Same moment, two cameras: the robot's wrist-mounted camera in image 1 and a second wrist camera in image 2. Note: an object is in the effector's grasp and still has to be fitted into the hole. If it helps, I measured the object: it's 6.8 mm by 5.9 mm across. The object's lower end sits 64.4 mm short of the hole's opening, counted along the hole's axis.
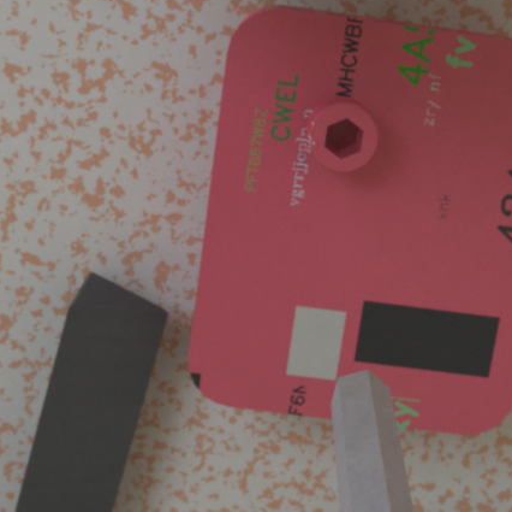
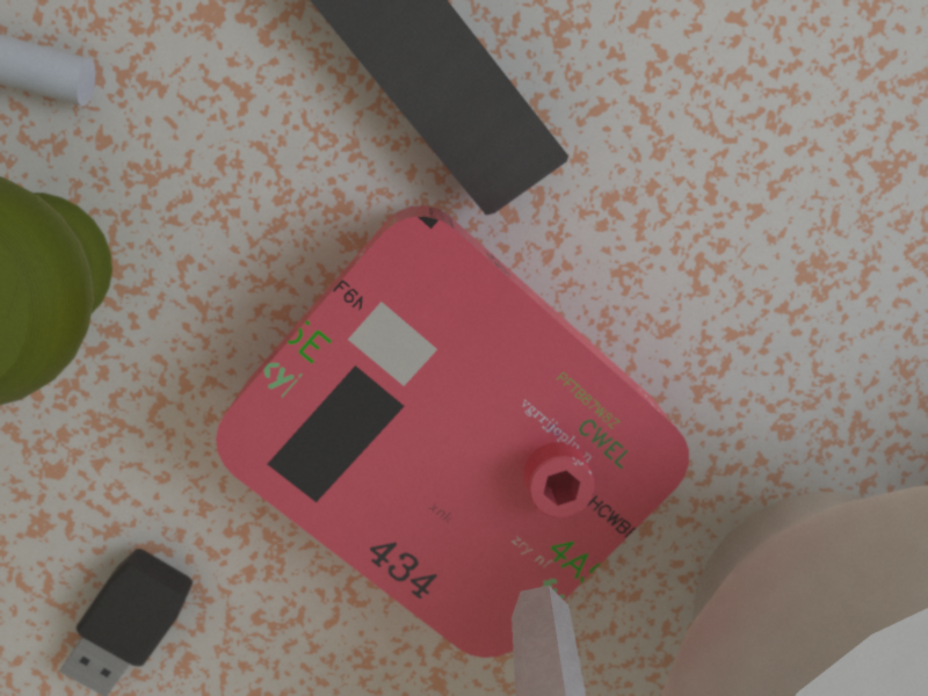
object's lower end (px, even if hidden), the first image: (359, 394)
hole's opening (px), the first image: (344, 138)
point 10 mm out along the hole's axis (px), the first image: (348, 149)
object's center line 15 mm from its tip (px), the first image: (371, 477)
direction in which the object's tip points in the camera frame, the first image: [0.00, -0.28, 0.96]
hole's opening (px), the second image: (561, 488)
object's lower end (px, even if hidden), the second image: (539, 610)
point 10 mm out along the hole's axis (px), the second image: (570, 510)
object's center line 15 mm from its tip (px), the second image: (548, 679)
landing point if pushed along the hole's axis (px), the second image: (495, 426)
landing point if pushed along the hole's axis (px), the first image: (324, 235)
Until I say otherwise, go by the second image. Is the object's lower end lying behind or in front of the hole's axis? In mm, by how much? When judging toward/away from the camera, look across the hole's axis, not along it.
in front, 15.7 mm
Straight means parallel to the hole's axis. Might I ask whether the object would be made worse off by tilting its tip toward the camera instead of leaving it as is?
No
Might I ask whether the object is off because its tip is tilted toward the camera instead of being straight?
No
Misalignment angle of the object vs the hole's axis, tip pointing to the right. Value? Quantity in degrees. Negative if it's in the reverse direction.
3
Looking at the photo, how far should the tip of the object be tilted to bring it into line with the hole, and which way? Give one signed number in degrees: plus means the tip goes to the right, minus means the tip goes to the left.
-3°
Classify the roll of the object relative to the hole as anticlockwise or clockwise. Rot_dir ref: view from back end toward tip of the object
clockwise
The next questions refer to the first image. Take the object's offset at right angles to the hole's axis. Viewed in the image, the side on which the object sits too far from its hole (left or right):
Left
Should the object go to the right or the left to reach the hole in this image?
The right
